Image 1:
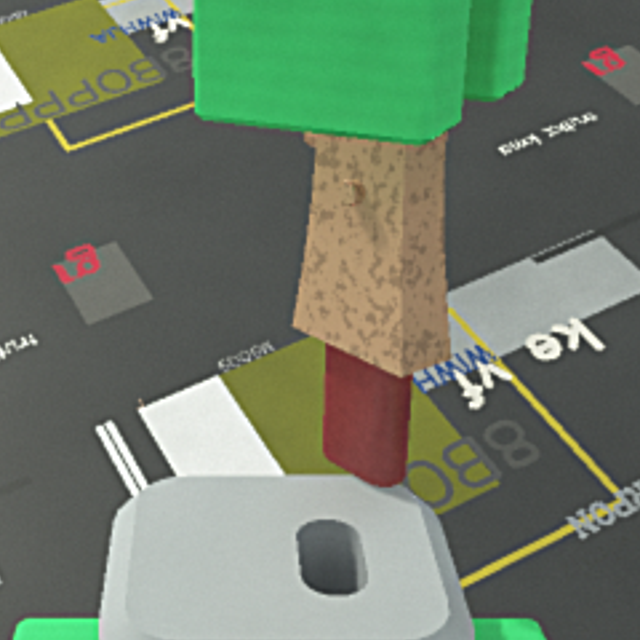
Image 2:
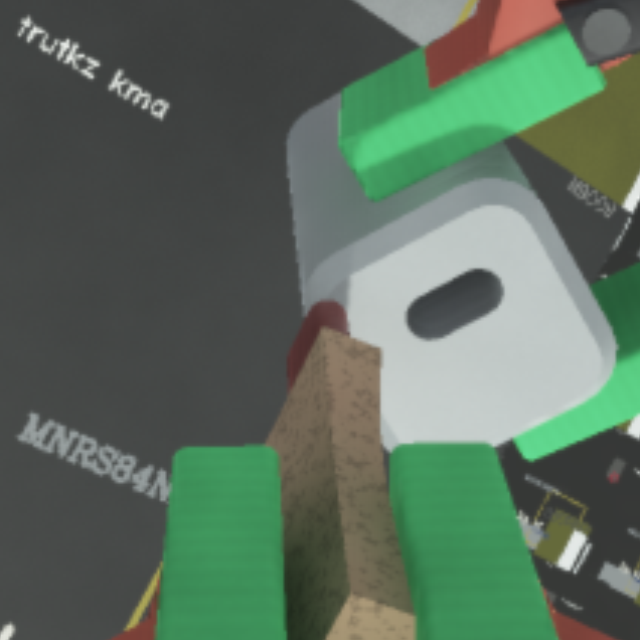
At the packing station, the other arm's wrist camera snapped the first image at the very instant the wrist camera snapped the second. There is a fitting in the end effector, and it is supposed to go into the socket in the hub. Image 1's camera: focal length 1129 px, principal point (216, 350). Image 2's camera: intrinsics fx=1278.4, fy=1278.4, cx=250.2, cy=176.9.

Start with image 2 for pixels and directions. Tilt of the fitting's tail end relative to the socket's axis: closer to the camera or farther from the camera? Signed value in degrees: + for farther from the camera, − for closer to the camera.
+1

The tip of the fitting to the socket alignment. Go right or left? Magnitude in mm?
14.2 mm right

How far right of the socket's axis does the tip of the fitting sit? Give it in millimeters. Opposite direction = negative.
-14.2

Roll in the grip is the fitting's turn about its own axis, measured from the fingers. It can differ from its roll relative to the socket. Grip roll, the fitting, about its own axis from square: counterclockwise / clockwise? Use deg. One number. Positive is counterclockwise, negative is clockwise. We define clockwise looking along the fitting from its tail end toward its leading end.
-24

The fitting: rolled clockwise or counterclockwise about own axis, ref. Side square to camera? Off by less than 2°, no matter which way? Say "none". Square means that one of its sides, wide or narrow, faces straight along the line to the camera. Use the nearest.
clockwise

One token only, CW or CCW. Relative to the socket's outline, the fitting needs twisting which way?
CW

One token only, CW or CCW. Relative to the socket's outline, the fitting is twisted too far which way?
CCW

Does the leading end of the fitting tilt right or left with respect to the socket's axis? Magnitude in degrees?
1° right

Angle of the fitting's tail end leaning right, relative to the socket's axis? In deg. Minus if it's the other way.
-1

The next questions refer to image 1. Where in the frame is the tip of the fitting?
(363, 465)

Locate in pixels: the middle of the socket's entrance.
(331, 555)

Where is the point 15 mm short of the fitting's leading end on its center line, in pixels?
(370, 309)

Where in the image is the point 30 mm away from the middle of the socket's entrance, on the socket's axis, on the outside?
(350, 186)

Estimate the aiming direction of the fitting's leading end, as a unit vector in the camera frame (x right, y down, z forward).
[0.01, 0.92, 0.40]

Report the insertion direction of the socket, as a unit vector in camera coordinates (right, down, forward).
[0.00, 0.91, 0.42]

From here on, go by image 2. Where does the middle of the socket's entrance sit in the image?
(454, 304)

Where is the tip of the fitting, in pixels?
(316, 336)

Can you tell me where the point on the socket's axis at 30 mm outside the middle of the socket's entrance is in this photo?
(515, 469)

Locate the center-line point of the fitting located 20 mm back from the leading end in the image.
(326, 445)

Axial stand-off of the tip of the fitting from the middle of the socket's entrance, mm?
0.2 mm

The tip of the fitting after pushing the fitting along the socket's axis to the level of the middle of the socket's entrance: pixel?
(316, 335)

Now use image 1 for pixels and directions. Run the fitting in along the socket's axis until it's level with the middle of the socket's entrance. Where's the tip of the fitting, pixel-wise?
(363, 467)

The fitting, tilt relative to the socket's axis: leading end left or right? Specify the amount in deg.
1° right
